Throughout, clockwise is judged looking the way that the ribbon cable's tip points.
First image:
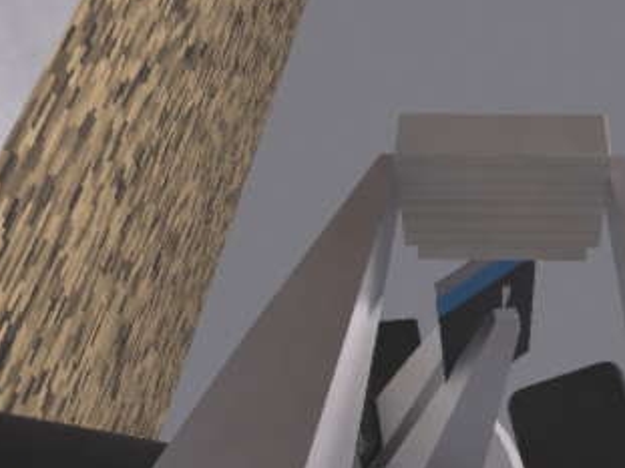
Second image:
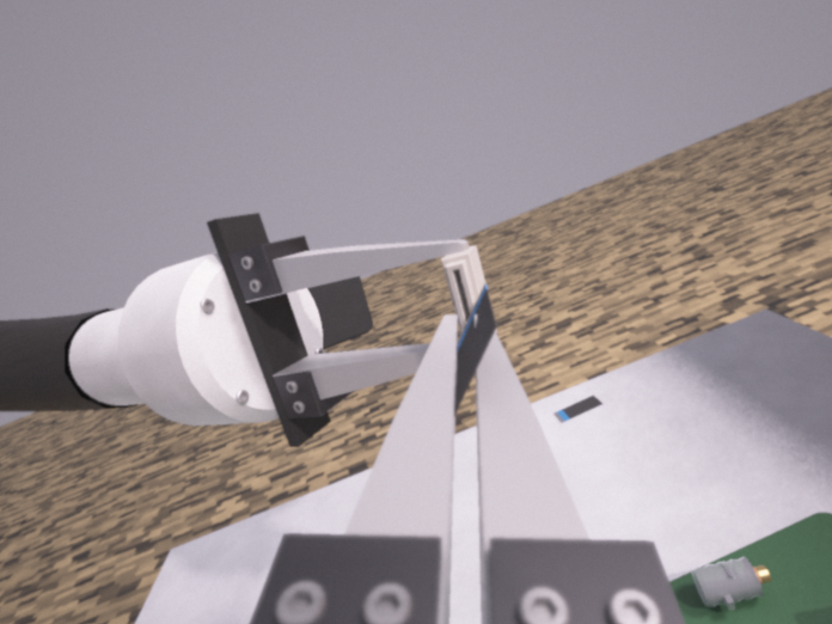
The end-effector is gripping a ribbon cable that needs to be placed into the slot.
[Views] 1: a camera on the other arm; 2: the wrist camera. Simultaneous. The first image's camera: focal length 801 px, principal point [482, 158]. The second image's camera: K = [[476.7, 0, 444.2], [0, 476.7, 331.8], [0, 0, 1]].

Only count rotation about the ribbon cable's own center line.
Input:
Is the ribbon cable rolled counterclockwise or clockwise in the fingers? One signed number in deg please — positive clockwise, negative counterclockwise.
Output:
23.8
